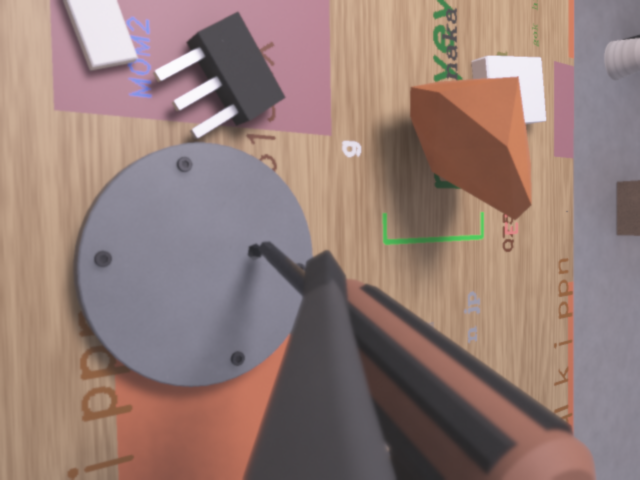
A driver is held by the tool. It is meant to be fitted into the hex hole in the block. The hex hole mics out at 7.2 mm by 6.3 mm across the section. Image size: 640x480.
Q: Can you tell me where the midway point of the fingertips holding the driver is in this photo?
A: (361, 322)
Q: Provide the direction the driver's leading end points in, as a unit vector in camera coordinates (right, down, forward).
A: [-0.41, -0.27, 0.87]
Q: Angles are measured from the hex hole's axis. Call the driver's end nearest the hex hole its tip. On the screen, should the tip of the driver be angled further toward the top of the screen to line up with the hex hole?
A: No
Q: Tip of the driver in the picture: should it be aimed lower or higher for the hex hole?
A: lower
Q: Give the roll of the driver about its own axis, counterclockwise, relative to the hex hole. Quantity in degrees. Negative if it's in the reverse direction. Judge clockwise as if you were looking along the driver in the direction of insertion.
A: -15
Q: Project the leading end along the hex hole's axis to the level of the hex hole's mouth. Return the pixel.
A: (255, 247)
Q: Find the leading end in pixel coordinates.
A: (265, 248)
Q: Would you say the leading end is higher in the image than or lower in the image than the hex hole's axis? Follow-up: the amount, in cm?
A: 0.19 cm higher
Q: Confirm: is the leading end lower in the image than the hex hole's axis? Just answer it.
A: No
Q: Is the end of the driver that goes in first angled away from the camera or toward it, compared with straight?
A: away
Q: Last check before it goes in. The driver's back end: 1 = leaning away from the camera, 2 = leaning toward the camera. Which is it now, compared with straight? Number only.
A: 2
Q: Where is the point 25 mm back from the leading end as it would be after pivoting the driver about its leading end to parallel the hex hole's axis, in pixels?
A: (298, 250)
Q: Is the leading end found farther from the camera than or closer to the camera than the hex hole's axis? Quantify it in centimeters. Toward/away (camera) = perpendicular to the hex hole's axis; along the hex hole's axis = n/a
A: 0.02 cm closer
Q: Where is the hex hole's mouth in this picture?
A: (255, 251)
